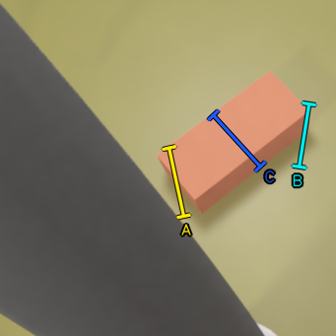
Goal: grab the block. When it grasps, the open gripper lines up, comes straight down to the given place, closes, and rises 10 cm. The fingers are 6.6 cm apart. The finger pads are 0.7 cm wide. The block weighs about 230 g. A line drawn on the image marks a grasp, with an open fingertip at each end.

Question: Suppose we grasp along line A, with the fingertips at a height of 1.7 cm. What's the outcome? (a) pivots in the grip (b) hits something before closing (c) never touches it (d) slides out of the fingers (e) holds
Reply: d
